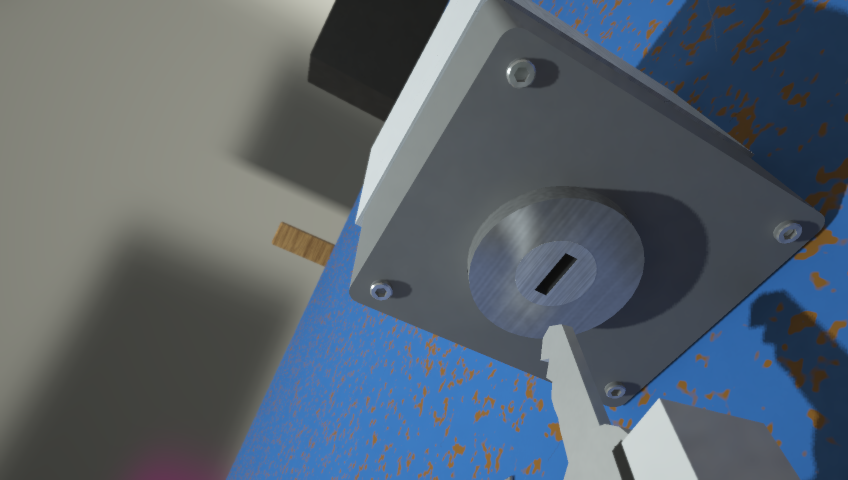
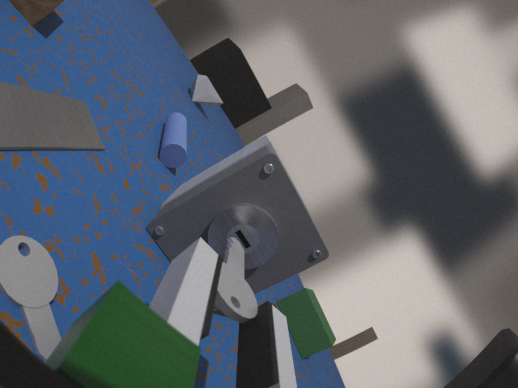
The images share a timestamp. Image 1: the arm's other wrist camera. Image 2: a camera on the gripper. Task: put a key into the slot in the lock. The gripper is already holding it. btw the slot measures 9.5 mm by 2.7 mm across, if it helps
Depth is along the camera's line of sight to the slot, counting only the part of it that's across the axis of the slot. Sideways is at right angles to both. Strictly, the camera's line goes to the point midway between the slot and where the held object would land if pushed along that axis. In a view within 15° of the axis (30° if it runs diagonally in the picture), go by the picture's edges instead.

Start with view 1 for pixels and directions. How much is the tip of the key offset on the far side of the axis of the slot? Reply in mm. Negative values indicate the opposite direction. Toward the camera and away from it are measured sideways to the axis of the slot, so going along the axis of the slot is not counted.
3
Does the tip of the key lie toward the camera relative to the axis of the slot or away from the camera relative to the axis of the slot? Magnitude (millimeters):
away, 3 mm
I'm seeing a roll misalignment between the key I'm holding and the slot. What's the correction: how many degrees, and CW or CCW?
10.8° CW
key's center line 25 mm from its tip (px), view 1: (594,461)
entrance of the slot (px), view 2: (243,239)
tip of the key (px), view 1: (551,333)
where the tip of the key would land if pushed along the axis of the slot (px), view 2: (236,230)
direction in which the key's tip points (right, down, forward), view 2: [-0.04, -0.31, 0.95]
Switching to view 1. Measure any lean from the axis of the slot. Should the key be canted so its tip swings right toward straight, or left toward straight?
Right
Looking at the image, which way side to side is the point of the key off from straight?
Left
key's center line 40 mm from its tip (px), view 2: (231,308)
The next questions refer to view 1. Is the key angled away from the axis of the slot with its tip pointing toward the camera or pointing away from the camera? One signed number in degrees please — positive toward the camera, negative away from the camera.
-1.8
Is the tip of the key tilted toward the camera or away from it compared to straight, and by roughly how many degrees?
Away from the camera, 1.8°
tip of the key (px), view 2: (235,241)
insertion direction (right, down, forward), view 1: [0.00, -0.54, 0.84]
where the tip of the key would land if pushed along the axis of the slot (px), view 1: (539,294)
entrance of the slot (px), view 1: (555,274)
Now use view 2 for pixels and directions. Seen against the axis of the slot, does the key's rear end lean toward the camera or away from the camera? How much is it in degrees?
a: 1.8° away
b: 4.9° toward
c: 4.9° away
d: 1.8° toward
a
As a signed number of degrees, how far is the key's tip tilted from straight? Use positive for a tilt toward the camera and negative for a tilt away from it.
+1.8°
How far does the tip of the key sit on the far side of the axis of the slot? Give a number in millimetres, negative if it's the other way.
-4
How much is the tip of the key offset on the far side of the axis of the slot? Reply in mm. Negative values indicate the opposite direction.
-4
